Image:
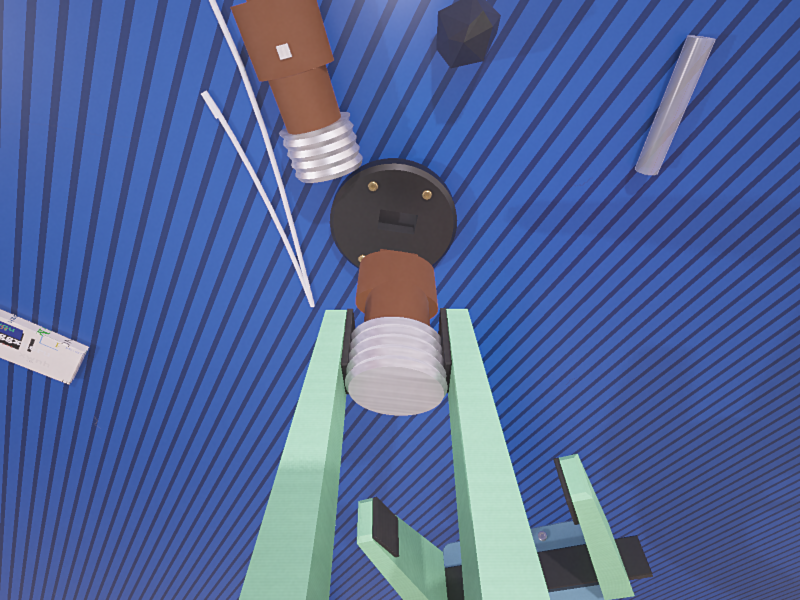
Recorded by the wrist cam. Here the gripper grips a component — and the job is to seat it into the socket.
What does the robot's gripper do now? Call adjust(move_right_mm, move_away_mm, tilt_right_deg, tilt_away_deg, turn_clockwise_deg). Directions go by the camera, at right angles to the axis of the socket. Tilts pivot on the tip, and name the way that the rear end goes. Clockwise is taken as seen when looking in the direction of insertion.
adjust(-0.1, -0.7, 0, 0, 0)
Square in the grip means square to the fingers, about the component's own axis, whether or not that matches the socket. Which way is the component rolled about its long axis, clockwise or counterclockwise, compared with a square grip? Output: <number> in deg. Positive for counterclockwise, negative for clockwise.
-10.1
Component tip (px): (397, 259)
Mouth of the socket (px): (397, 222)
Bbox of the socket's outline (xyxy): [377, 209, 418, 234]
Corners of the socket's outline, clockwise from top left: (380, 209), (418, 215), (414, 234), (377, 229)
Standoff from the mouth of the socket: 3.20 cm
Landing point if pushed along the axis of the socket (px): (397, 223)
